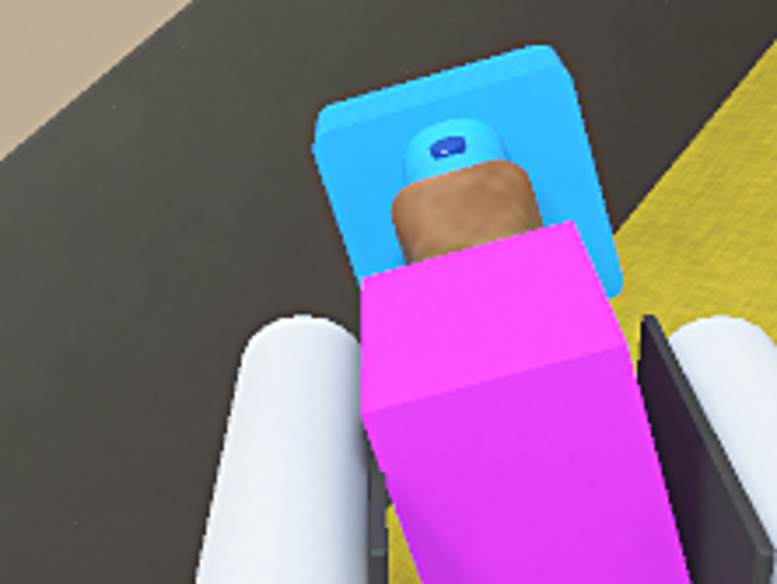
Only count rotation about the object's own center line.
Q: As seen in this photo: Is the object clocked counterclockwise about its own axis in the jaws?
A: Yes
